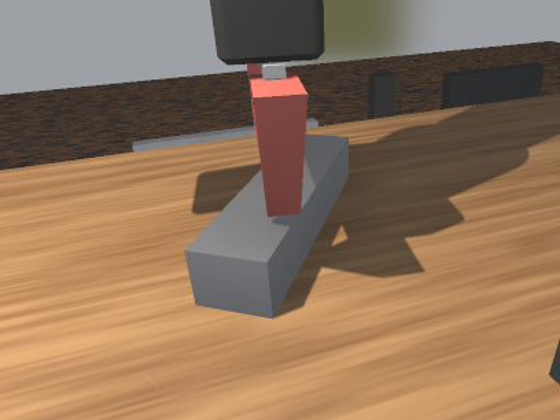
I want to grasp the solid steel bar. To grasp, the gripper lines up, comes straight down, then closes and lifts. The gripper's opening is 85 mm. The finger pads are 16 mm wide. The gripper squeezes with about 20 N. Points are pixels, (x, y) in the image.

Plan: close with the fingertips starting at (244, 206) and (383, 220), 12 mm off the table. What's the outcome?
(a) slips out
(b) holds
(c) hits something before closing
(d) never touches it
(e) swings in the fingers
b
